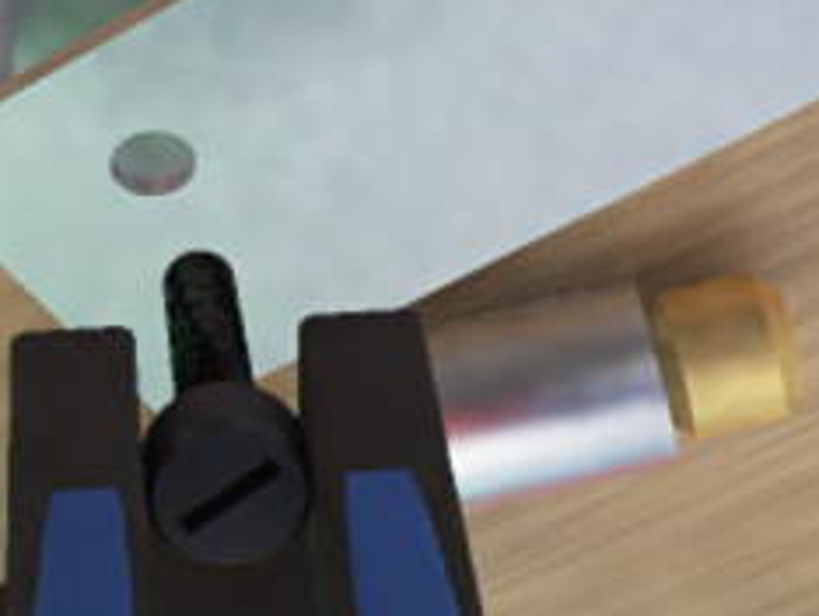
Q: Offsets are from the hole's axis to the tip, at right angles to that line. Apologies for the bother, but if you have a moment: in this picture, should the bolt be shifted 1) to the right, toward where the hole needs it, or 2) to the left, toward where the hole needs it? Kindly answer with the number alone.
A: 2
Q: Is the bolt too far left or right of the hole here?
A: right
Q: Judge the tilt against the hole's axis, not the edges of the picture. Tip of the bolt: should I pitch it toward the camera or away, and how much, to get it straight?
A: Toward, 18°
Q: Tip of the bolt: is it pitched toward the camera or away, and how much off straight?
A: Away, 18°
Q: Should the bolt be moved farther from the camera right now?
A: Yes
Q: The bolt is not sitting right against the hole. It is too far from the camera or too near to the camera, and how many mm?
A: Too near to the camera, by 1.3 mm.
